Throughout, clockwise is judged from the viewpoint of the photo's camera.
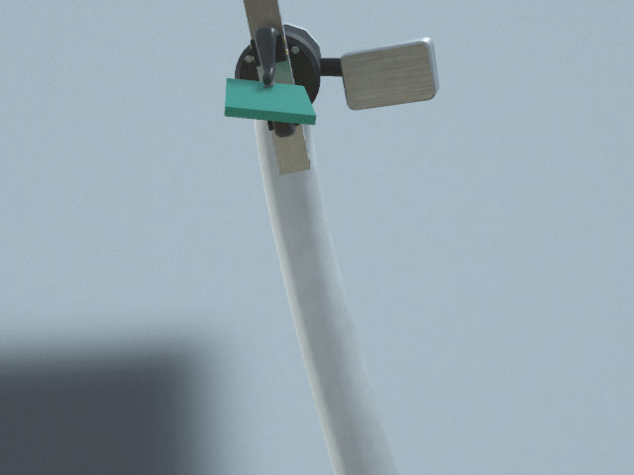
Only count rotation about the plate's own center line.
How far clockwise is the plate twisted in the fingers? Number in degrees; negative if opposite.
18
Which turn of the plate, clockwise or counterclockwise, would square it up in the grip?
Counterclockwise
